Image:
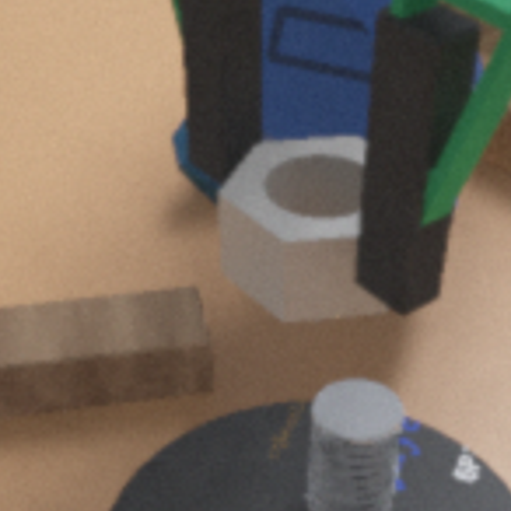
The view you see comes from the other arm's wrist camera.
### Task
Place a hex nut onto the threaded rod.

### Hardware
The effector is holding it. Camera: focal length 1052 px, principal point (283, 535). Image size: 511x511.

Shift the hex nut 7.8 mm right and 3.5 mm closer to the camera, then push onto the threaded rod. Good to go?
Yes. It's already straight, so go ahead.
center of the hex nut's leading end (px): (319, 266)
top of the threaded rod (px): (358, 408)
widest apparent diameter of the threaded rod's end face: 87 px
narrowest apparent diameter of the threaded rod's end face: 59 px
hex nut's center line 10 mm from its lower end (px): (321, 208)
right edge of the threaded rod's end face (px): (401, 411)
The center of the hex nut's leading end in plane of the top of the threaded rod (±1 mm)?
no
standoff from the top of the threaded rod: 25.0 mm
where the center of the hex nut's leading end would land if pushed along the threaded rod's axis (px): (313, 391)
